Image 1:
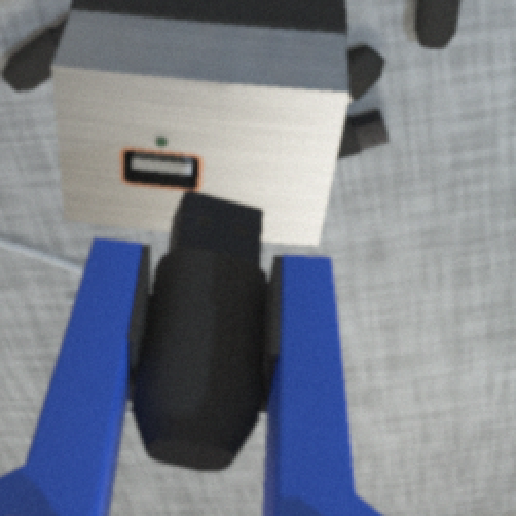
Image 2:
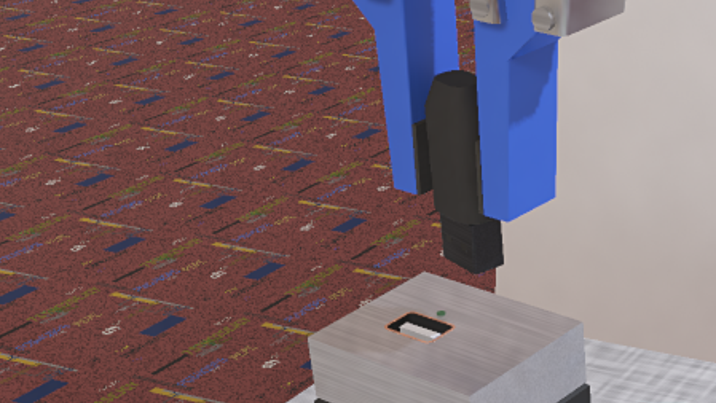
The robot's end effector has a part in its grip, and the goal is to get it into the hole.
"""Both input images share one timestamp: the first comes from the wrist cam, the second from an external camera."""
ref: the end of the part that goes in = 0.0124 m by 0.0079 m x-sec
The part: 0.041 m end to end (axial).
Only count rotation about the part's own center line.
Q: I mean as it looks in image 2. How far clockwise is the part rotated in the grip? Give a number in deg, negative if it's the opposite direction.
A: 14

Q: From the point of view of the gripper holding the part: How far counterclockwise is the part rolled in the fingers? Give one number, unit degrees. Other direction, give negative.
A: -14

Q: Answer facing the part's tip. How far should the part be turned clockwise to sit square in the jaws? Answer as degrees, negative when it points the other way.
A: 14
